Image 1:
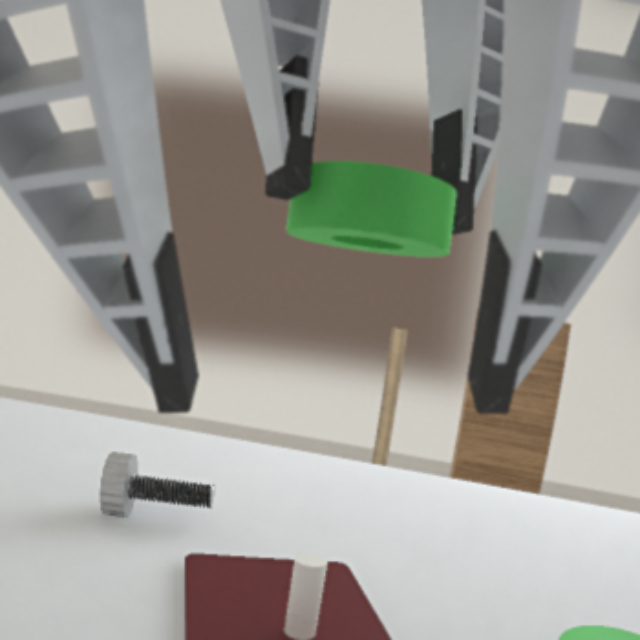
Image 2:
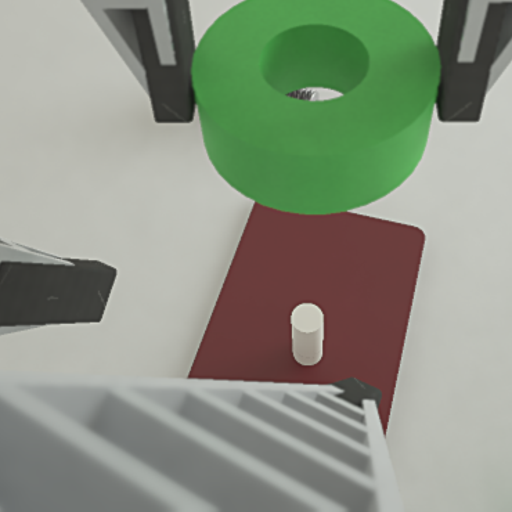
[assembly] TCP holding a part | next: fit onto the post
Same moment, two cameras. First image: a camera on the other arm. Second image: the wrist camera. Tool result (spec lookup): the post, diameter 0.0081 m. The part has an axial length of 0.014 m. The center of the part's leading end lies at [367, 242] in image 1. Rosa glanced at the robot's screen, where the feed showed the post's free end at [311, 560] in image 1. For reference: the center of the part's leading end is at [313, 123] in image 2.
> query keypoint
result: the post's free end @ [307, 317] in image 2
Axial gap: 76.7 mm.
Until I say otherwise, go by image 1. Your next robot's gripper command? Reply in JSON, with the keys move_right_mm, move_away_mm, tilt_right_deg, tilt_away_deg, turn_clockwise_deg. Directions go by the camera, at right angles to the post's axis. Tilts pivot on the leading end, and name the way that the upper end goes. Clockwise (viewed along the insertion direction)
{"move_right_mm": -2.7, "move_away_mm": 1.8, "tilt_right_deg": 0, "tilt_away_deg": 0, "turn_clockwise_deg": 0}
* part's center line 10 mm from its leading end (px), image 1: [372, 200]
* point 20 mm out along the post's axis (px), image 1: [322, 482]
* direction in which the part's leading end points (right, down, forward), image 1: [-0.12, 0.96, 0.23]
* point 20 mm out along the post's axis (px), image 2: [306, 278]
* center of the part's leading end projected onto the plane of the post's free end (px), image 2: [312, 328]
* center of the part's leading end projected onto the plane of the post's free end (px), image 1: [321, 564]
